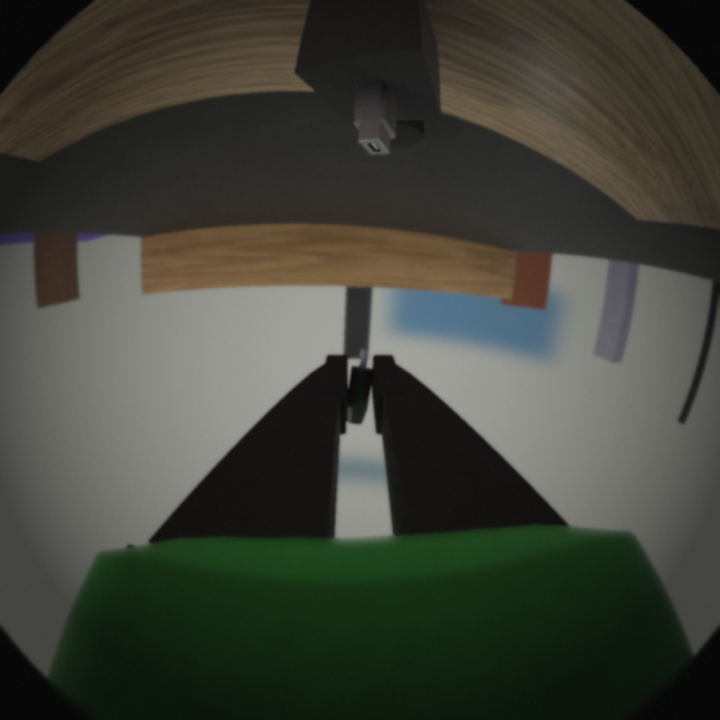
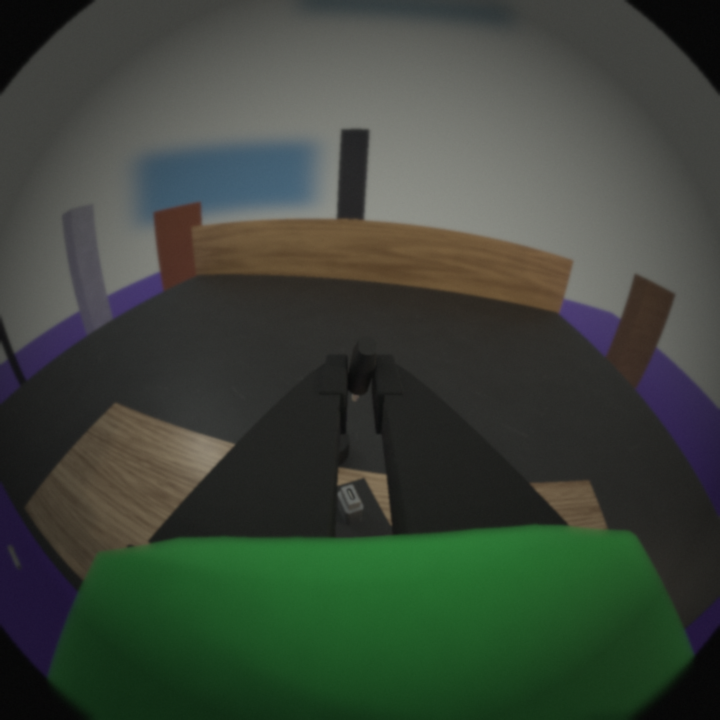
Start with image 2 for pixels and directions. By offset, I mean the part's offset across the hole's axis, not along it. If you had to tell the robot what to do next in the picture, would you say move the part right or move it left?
I'd say move it right.
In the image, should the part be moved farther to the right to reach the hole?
Yes
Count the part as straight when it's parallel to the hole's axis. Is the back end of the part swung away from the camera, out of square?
No
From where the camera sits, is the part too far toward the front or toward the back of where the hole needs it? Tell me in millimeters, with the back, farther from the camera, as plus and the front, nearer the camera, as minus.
+1.6 mm
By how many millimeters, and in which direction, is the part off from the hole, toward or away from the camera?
1.6 mm away from the camera
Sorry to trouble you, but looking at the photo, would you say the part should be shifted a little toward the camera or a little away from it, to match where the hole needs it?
toward
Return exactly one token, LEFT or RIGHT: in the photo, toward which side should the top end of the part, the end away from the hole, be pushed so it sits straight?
LEFT
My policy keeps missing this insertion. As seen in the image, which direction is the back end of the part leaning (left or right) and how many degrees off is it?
Right, 7 degrees
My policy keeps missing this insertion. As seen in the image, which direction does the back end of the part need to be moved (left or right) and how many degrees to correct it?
Left, 7 degrees
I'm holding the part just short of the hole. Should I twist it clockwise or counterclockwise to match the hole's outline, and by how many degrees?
Counterclockwise, 22 degrees.
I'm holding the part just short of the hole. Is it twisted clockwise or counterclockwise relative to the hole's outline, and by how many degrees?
Clockwise, 22 degrees.
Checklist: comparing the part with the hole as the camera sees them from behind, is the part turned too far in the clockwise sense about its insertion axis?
Yes
